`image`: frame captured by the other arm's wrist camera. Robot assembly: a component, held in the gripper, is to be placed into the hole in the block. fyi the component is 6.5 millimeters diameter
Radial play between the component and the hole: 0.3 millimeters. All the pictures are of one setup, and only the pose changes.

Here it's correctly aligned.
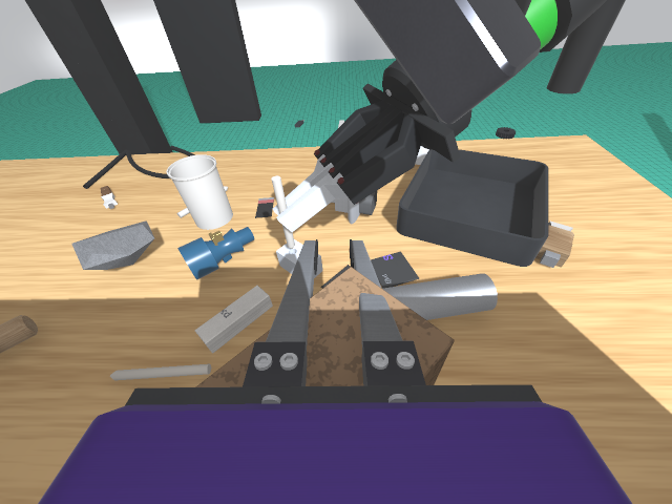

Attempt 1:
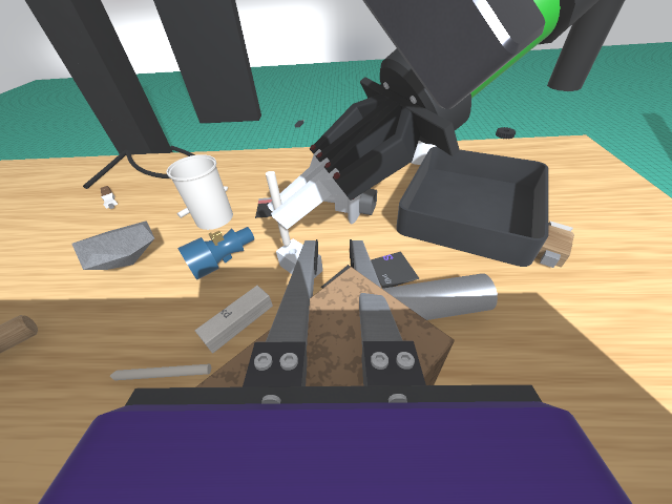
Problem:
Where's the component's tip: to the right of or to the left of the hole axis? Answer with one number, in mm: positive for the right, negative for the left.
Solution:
-3.1
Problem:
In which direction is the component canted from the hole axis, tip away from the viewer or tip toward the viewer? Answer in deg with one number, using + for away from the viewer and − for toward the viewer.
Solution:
0
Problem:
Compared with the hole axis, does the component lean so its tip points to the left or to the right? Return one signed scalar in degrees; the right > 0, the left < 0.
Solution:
0
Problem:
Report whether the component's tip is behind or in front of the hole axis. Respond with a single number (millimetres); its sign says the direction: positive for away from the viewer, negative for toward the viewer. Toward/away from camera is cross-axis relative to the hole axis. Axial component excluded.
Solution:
-1.8
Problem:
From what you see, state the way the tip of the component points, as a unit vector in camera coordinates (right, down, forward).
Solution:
[0.06, 0.71, 0.71]

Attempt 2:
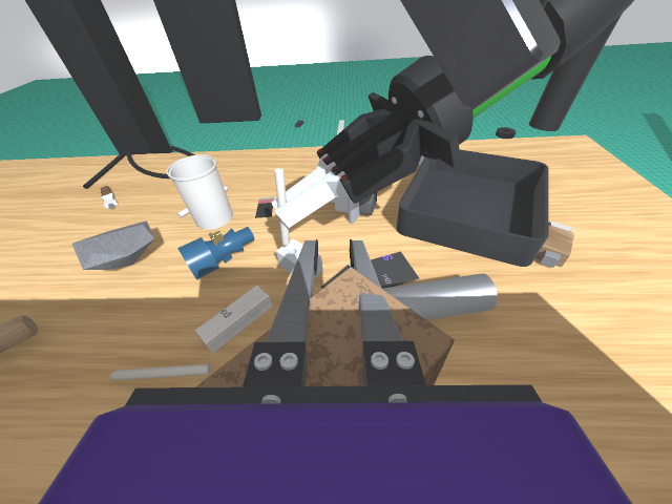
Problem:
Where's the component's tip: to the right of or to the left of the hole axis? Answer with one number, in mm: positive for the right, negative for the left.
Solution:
-4.1
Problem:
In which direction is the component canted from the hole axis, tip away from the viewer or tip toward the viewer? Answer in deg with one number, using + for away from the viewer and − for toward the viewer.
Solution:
-2
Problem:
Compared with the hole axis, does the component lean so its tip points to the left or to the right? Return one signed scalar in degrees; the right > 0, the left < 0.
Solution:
-6
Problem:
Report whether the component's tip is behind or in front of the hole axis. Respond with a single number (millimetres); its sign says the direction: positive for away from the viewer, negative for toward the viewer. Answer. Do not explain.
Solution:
-0.5
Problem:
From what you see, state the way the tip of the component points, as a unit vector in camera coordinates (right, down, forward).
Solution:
[-0.04, 0.75, 0.66]
